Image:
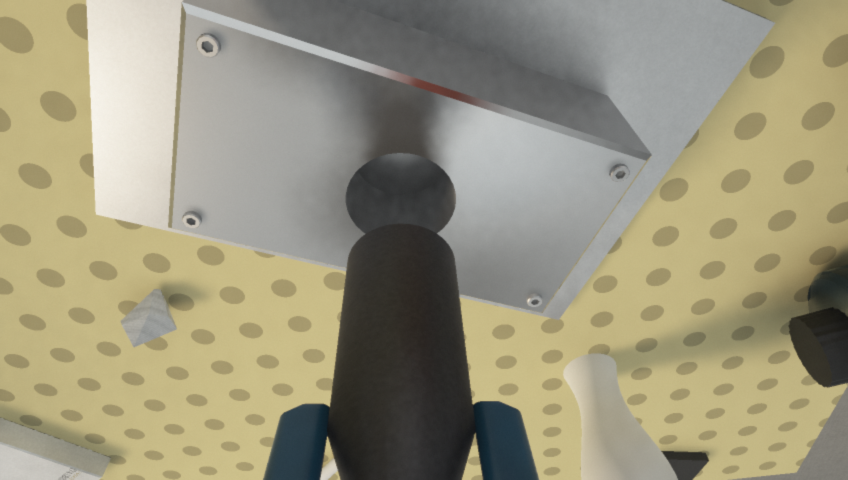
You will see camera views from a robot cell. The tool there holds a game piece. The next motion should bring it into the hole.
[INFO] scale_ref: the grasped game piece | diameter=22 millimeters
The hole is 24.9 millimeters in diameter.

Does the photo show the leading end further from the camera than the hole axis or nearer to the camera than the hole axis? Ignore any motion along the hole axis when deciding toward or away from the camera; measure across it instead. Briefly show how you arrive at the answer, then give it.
Leading end at (401, 265), hole at (401, 201)
Gap along the axis ≈ 17.2 mm
Pushed straight in, it lands at (401, 215)
Its miss has a component of 13.8 px further from the camera
Scale that way ≈ 3.59 px/mm
Offset = 13.8 / 3.59 = 3.8 mm
Answer: further
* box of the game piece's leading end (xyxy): [350, 224, 452, 301]
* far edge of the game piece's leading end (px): (401, 301)
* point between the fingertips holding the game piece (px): (401, 409)
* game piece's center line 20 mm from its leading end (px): (401, 340)
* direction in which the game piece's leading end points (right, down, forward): [-0.03, -0.62, 0.78]
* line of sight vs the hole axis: 35 deg
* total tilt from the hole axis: 0 deg
